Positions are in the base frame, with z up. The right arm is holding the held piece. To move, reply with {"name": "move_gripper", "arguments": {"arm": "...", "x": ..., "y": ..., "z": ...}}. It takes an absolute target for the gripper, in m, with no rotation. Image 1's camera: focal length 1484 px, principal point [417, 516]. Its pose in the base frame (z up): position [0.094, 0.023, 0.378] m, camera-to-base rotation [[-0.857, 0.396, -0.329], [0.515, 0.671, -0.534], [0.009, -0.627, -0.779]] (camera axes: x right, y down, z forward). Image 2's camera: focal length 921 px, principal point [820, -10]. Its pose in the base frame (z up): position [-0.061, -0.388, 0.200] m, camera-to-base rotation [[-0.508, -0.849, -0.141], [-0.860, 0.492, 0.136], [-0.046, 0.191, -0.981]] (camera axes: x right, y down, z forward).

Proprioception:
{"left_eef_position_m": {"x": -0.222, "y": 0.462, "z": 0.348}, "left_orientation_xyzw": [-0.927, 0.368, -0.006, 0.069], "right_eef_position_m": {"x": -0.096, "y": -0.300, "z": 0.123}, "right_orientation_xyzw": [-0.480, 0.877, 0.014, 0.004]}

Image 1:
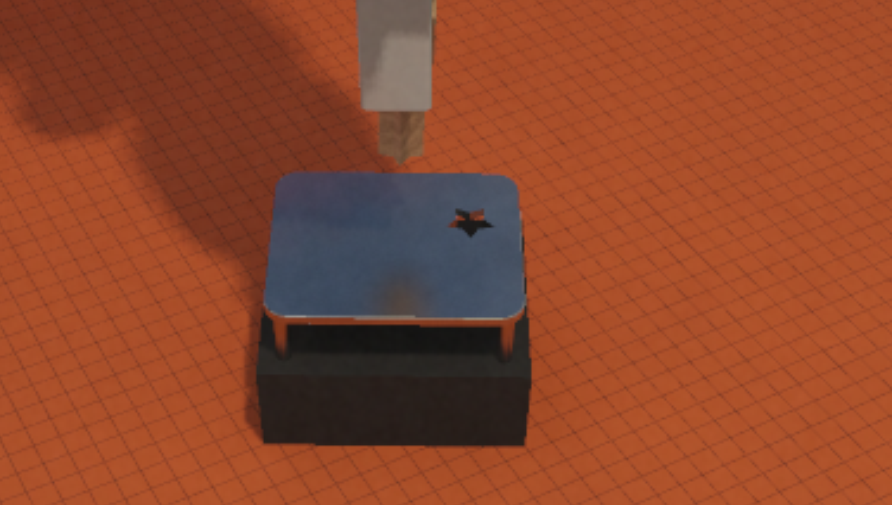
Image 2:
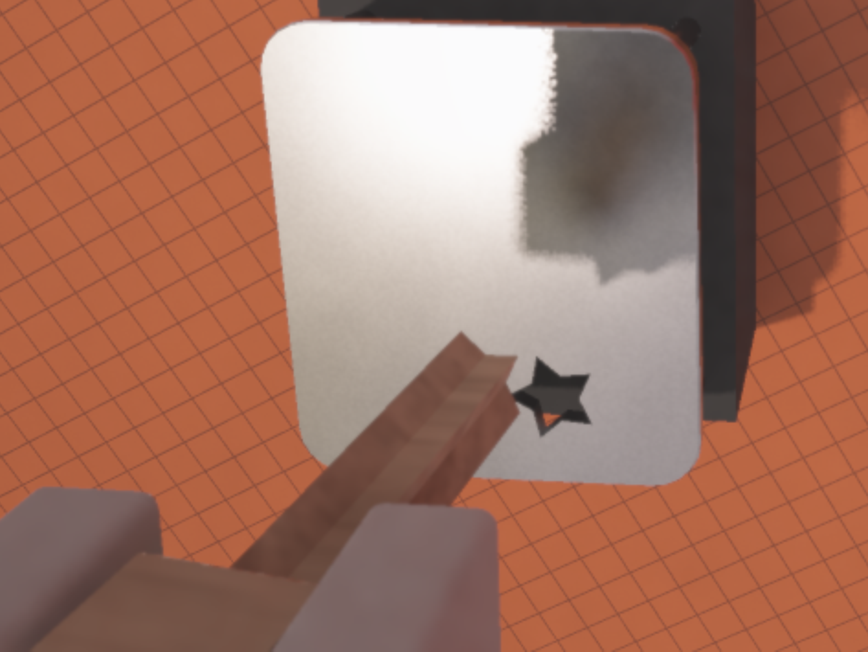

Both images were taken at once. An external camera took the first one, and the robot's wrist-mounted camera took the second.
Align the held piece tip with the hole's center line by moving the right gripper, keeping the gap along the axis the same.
{"name": "move_gripper", "arguments": {"arm": "right", "x": -0.115, "y": -0.288, "z": 0.123}}
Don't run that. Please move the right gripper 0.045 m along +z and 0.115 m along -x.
{"name": "move_gripper", "arguments": {"arm": "right", "x": -0.211, "y": -0.300, "z": 0.168}}
